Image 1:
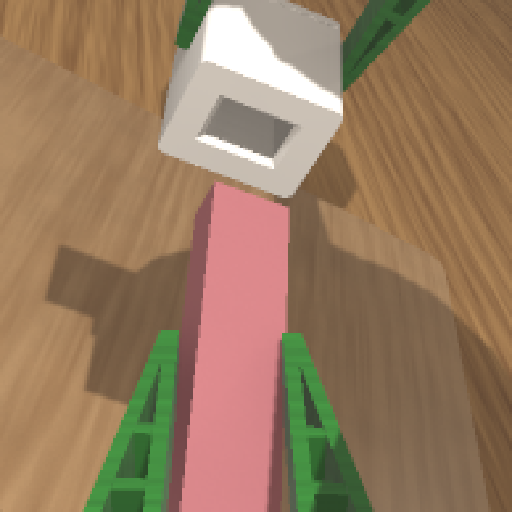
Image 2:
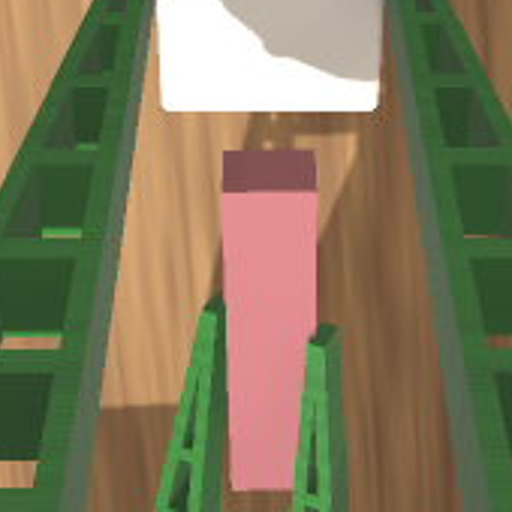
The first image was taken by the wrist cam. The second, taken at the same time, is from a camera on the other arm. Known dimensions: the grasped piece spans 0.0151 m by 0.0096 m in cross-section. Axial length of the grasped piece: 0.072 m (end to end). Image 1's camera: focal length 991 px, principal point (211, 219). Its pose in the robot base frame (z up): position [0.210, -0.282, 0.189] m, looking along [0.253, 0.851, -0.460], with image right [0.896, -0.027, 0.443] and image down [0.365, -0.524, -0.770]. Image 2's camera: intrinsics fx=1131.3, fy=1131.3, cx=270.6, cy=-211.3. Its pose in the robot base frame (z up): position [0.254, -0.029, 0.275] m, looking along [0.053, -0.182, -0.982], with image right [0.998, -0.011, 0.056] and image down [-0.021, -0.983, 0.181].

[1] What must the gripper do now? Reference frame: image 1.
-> It's lined up and straight, so slide it straight in.

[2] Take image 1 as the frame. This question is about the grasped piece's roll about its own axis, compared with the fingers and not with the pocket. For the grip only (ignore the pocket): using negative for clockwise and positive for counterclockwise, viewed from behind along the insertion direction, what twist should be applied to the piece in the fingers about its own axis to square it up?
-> 23.0°
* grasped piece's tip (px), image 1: (241, 210)
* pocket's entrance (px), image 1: (248, 133)
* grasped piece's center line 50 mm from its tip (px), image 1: (224, 438)
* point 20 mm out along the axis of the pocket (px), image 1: (242, 199)
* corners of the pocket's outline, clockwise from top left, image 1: (223, 101), (294, 129), (272, 163), (203, 137)
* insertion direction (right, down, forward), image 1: [0.08, -0.69, 0.71]
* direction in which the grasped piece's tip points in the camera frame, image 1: [0.07, -0.70, 0.71]
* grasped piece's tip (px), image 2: (269, 170)
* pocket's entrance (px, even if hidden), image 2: (269, 54)
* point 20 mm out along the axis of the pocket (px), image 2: (269, 155)
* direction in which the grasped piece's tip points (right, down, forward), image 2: [-0.01, -0.91, -0.42]
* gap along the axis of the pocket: 23.0 mm
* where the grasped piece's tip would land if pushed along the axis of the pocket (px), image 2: (269, 54)
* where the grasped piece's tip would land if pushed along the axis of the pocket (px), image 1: (248, 133)
